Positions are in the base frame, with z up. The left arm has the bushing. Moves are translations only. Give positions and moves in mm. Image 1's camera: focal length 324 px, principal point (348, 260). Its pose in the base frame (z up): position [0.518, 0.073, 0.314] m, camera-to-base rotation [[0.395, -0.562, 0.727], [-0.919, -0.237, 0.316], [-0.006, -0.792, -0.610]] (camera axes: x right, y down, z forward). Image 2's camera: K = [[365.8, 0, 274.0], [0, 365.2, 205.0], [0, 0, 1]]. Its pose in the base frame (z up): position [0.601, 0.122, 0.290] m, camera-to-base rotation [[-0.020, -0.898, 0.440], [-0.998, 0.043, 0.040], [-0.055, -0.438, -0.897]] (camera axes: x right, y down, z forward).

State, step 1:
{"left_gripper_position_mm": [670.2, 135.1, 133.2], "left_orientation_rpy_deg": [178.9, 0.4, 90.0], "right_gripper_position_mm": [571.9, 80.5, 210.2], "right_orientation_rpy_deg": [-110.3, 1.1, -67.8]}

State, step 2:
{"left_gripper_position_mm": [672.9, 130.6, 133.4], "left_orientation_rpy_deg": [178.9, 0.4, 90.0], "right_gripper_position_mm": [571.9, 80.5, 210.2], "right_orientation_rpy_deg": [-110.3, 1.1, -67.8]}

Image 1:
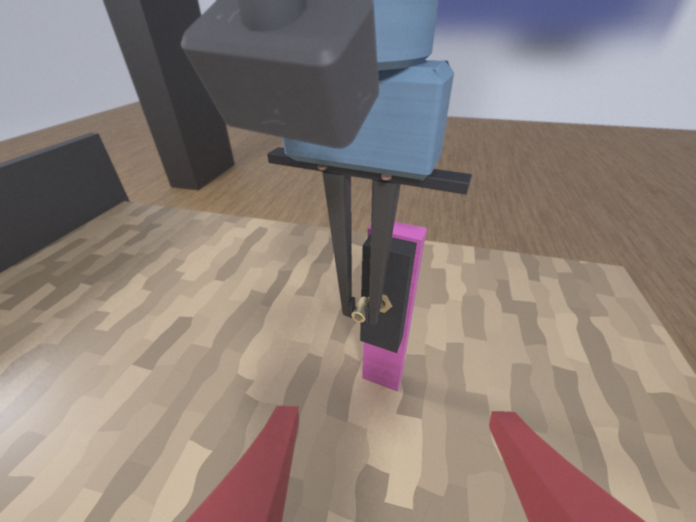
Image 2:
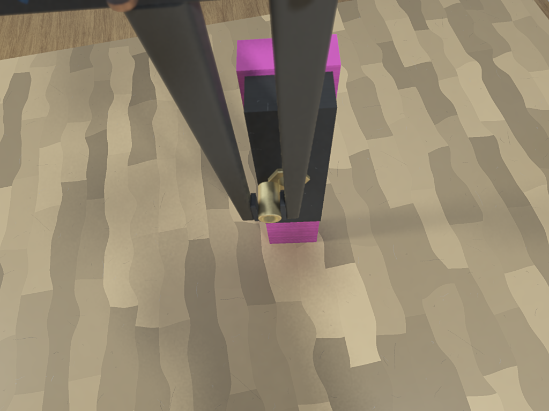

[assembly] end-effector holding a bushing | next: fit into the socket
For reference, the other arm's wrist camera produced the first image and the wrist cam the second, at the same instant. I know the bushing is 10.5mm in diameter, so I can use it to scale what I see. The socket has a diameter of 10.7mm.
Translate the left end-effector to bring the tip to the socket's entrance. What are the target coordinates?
[675.6, 121.2, 133.0]
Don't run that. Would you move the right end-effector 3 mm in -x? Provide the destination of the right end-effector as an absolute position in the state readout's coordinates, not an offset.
[568.9, 80.5, 210.2]
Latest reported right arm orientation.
[-110.3, 1.1, -67.8]
